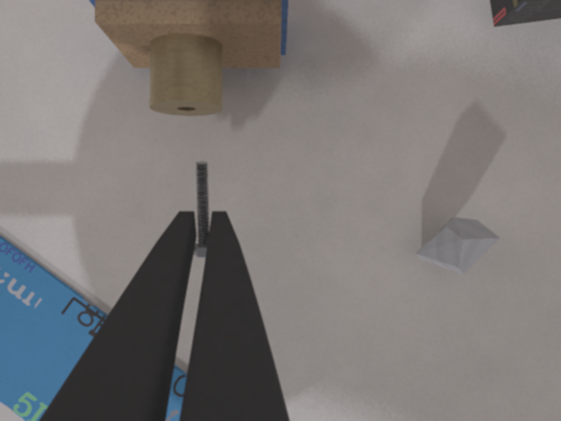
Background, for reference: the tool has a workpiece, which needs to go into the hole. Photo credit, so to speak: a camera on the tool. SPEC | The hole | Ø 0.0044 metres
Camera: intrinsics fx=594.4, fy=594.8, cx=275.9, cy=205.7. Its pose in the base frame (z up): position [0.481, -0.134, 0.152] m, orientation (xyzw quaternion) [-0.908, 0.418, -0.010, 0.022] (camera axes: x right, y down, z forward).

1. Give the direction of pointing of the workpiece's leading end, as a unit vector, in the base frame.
[0.74, 0.63, 0.25]
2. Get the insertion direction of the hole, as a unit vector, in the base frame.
[0.76, 0.65, 0.00]
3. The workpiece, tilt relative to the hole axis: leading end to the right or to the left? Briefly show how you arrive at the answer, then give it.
Leading end at (201, 161)
20 mm back along its center line: (203, 245)
If it were straight, that would be at (201, 248)
The difference has a component of 3.0 px to the right
At about 4.33 px/mm, that's 3.0 / 4.33 = 0.7 mm
Its rear end leans asin(0.7 / 20) = 2° that way, so its leading end points to the left
Final answer: Left
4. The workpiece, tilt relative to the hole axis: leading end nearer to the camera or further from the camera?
Nearer
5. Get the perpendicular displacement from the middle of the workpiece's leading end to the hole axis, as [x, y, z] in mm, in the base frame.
[-2.3, 2.7, 0.1]
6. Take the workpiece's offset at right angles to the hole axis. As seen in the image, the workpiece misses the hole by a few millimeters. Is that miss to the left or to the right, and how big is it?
To the right, 3.6 mm
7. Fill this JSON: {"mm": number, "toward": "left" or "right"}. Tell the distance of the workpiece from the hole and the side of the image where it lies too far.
{"mm": 3.6, "toward": "right"}
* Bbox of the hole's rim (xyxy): [176, 106, 195, 110]
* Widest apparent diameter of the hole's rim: 19 px
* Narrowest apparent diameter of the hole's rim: 4 px
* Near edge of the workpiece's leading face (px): (201, 162)
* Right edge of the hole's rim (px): (195, 109)
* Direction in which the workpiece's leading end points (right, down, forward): [0.00, -0.98, -0.20]
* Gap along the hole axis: 12.3 mm
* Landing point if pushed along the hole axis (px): (202, 108)
